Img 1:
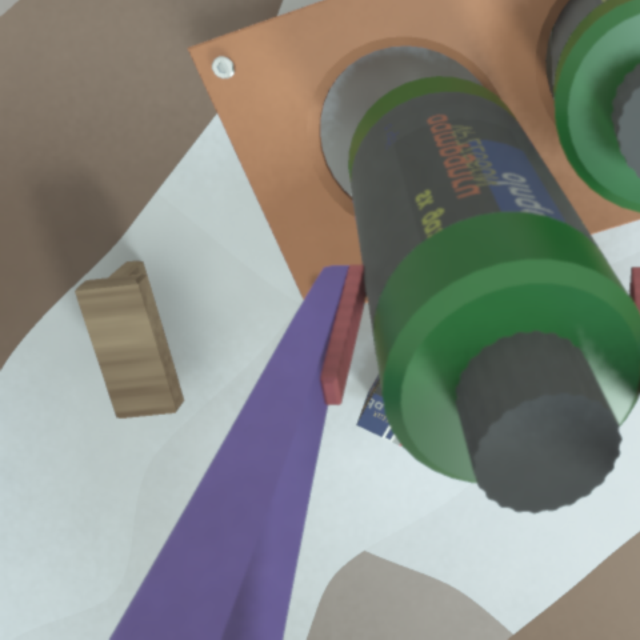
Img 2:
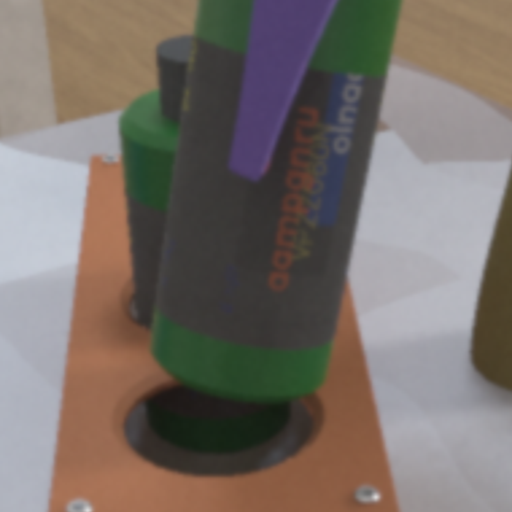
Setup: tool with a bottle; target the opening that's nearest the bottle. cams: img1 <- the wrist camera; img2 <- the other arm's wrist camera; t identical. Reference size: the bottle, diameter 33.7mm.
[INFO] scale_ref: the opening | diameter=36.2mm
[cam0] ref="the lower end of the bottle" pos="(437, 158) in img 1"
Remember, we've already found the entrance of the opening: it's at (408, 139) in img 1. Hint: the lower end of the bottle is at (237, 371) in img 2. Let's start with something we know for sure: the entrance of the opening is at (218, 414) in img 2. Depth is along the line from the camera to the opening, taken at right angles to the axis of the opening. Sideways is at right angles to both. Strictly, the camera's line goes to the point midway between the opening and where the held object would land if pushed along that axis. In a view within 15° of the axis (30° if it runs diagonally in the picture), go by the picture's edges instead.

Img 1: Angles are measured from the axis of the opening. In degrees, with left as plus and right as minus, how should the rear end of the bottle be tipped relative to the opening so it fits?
+16°
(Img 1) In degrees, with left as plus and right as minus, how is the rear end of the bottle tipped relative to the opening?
-16°
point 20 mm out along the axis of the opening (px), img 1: (392, 168)
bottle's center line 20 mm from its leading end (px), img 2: (254, 269)
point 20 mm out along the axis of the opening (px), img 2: (213, 321)
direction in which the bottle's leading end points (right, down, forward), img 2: [-0.20, 0.88, 0.43]
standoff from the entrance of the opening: 6 mm
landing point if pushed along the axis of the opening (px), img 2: (238, 399)
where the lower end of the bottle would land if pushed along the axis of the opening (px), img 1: (440, 150)
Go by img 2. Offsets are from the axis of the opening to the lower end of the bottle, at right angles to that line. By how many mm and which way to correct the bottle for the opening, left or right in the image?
4 mm left
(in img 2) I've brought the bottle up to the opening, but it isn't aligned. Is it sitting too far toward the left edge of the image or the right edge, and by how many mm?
The right edge, 4 mm
